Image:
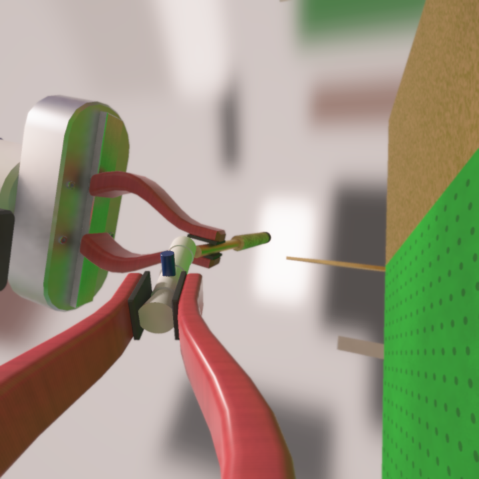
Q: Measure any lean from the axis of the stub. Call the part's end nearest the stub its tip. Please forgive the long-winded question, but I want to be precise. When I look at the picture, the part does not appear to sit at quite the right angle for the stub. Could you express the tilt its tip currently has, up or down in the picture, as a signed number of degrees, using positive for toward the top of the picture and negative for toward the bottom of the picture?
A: +23°
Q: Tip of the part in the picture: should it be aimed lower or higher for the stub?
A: lower
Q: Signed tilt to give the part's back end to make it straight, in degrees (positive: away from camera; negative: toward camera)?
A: +20°
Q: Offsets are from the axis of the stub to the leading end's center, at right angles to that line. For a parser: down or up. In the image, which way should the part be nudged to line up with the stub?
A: down
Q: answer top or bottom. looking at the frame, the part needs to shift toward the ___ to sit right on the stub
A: bottom
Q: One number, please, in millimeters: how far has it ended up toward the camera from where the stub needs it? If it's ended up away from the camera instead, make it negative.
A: -4.8 mm
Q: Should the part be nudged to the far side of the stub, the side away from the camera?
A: No
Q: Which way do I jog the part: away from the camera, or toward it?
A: toward
